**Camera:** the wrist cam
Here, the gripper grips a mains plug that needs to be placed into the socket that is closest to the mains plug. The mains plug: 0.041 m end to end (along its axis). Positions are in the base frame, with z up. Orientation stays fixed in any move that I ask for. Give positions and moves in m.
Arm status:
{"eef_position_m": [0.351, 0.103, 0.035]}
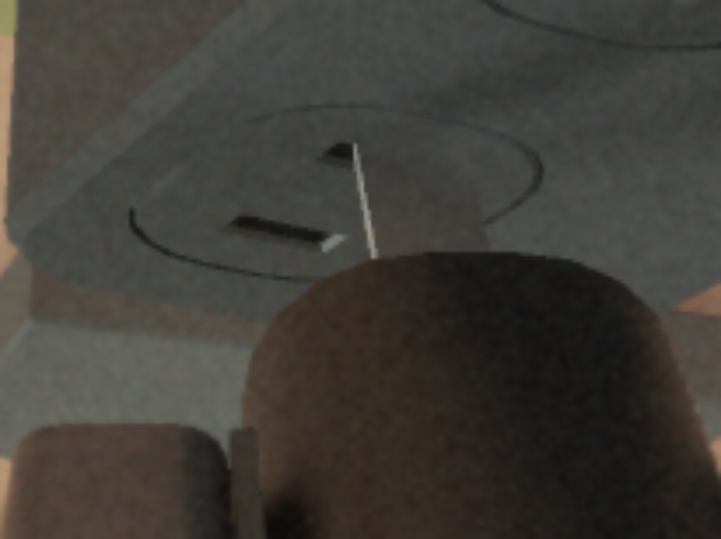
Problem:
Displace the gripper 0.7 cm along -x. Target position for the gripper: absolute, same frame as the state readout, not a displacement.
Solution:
[0.344, 0.103, 0.035]
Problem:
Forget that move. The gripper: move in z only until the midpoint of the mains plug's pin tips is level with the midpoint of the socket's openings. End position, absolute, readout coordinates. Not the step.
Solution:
[0.351, 0.103, 0.031]
